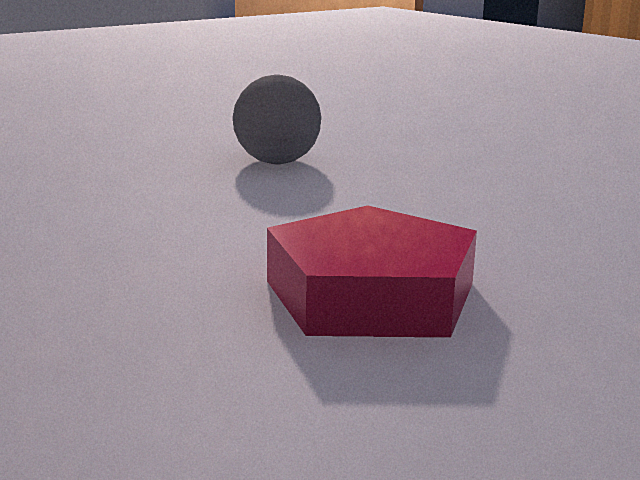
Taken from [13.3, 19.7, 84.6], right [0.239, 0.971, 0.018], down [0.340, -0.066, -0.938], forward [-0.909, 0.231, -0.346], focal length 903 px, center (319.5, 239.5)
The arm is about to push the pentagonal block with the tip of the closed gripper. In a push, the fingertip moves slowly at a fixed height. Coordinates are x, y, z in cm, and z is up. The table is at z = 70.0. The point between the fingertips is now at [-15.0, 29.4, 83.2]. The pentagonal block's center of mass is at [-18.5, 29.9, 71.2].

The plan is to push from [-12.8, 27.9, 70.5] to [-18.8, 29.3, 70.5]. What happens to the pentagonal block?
It slides, and turns clockwise by about 15° (seen from above).
